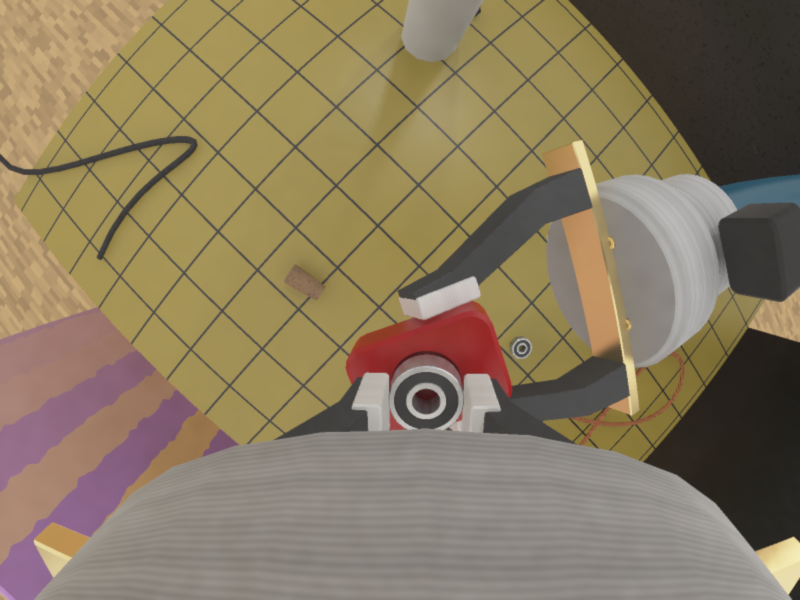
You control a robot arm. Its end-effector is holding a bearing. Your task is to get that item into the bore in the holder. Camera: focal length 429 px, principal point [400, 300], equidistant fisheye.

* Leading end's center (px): [426, 387]
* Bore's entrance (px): [426, 384]
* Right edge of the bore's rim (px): [461, 384]
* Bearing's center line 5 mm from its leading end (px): [426, 394]
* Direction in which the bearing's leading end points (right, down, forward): [0.06, -0.21, 0.98]
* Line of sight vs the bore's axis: 23°
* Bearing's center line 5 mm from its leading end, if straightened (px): [426, 394]
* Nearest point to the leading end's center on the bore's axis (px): [426, 387]
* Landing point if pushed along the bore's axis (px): [426, 384]
